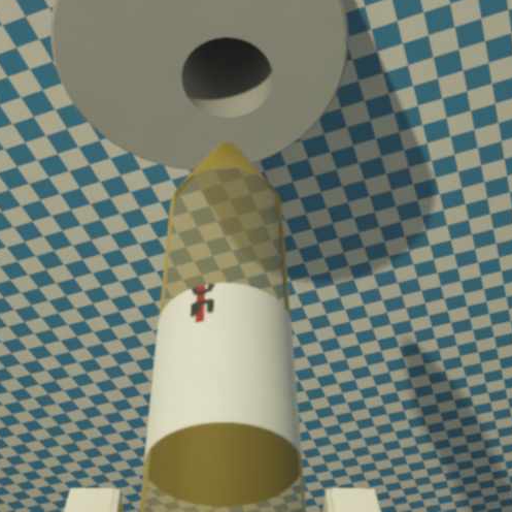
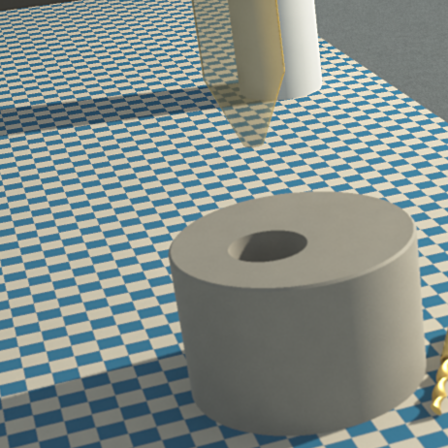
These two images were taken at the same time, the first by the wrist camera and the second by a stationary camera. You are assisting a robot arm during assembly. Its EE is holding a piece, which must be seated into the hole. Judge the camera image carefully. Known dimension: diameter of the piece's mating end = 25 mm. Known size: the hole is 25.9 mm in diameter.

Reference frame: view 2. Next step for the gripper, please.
It's lined up and straight, so slide it straight in.
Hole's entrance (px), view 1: [227, 78]
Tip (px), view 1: [226, 152]
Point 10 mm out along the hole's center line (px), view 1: [227, 97]
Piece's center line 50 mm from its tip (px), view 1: [225, 304]
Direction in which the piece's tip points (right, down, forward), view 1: [-0.01, -0.64, 0.77]
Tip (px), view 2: [253, 144]
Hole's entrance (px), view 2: [267, 245]
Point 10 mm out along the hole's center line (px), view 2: [264, 217]
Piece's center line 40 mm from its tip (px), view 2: [236, 16]
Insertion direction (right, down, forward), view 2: [0.06, 0.90, 0.43]
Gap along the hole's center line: 34.7 mm
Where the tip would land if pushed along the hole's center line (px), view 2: [266, 245]
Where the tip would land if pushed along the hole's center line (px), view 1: [227, 80]
